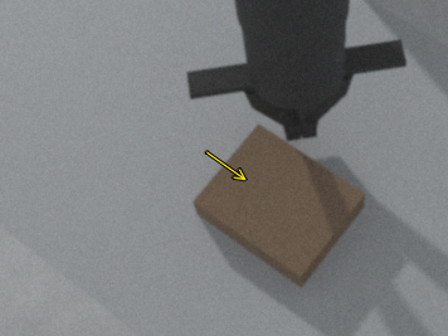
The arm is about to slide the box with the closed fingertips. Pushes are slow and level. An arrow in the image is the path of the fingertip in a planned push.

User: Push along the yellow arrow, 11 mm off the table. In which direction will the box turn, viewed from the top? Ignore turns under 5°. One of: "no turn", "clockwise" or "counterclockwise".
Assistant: no turn

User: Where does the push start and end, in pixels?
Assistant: From (206, 152) to (244, 179)
